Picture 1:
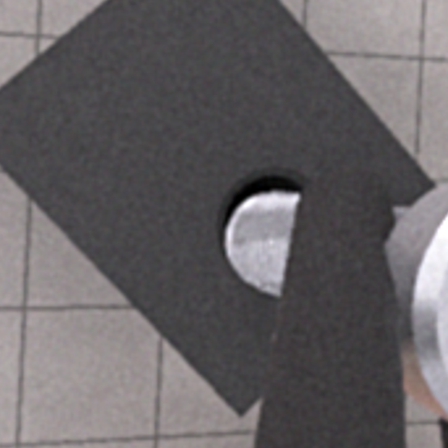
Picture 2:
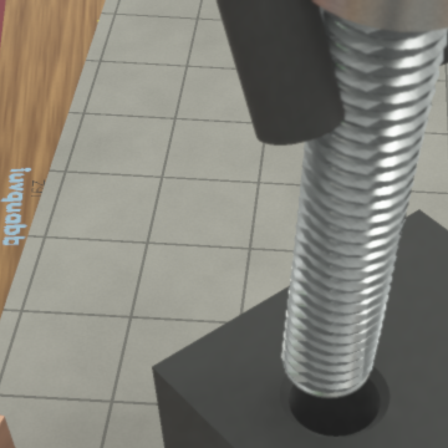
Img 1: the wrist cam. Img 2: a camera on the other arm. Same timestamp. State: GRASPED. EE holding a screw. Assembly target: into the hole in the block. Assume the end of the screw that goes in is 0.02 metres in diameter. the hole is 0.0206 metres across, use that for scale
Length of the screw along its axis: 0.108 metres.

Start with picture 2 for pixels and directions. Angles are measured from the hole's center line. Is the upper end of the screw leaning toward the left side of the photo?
No
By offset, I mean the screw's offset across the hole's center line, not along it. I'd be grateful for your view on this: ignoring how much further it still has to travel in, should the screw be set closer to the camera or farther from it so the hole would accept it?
closer
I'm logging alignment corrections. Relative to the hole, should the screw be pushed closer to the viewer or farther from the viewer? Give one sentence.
It should be pushed closer to the viewer.
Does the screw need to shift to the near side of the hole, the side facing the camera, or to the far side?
near
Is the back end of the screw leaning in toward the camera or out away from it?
toward
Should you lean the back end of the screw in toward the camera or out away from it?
away
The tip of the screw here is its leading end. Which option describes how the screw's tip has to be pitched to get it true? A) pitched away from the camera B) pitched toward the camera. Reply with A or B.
B
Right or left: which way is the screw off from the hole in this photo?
It's off to the left.
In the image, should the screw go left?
No
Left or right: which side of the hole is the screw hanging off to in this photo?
left
